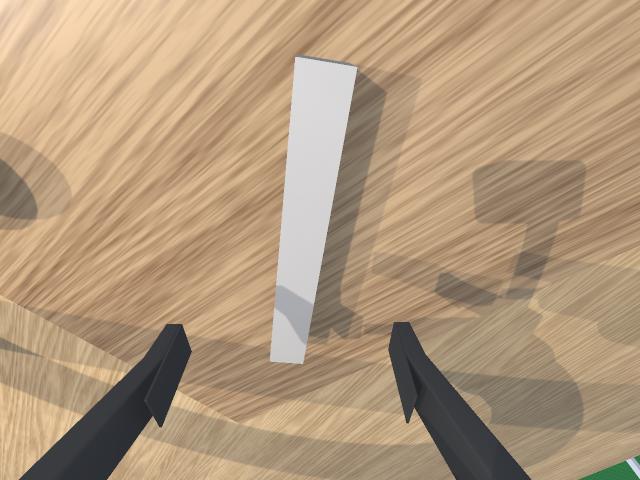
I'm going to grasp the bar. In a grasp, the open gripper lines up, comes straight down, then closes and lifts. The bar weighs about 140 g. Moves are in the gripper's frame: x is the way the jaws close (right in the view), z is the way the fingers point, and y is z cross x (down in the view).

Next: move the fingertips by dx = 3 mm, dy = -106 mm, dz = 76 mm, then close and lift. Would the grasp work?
No.
